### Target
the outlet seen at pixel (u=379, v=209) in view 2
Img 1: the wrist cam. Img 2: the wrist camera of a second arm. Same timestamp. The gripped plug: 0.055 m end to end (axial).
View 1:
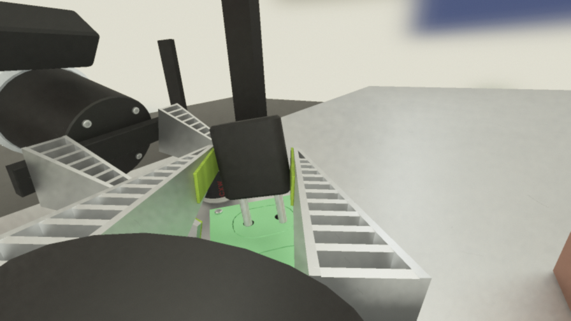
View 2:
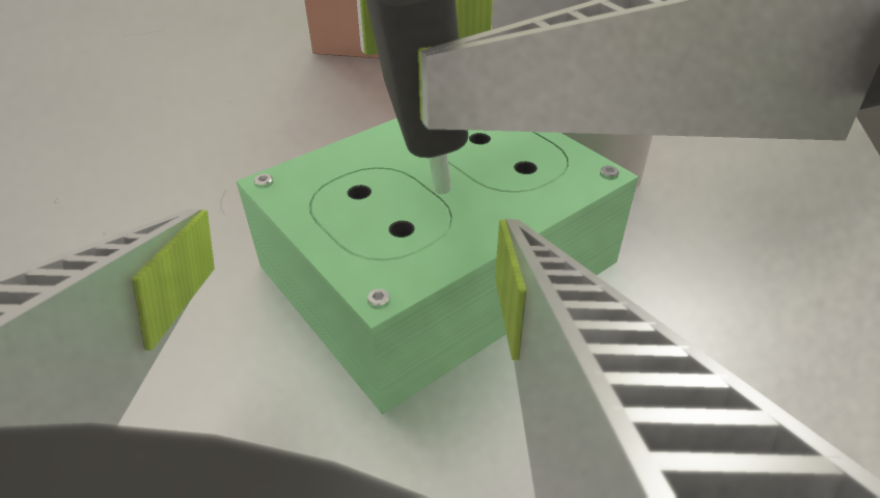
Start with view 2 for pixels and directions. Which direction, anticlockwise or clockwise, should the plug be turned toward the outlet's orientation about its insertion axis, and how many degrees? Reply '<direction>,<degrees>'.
anticlockwise,24

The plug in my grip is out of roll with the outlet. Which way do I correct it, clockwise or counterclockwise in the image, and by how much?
Counterclockwise, by 24°.

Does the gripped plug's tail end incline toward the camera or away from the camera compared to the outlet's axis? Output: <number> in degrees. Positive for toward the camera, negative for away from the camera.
10

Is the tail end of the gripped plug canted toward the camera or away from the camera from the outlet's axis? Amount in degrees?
Toward, 10°

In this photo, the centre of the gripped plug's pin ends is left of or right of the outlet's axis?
Right

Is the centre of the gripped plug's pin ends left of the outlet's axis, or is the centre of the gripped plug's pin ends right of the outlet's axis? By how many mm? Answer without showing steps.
Right, 14.1 mm

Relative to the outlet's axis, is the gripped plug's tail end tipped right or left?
Left

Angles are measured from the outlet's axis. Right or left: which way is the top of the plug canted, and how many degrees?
Left, 7 degrees

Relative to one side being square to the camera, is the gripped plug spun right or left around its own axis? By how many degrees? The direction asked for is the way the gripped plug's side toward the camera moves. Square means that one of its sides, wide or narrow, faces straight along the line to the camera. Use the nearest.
Right, 8°

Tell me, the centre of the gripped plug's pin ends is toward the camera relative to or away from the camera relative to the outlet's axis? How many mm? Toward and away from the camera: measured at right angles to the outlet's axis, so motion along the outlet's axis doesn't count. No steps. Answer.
Away, 7.2 mm

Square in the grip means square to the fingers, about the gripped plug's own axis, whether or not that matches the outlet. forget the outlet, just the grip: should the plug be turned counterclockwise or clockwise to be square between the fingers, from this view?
counterclockwise

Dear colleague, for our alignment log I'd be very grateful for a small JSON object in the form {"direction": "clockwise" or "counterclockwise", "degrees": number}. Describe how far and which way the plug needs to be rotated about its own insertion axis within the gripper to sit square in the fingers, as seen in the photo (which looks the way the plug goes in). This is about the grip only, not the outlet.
{"direction": "counterclockwise", "degrees": 9}
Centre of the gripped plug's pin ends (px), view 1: (265, 223)
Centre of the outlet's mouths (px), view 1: (264, 219)
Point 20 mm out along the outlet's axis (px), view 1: (261, 190)
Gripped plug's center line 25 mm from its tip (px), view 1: (256, 178)
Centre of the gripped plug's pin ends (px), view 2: (433, 163)
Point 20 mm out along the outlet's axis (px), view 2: (373, 141)
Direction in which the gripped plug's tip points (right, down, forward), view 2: [0.11, 0.61, 0.79]
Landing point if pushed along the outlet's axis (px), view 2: (433, 189)
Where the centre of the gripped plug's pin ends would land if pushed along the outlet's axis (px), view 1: (266, 236)
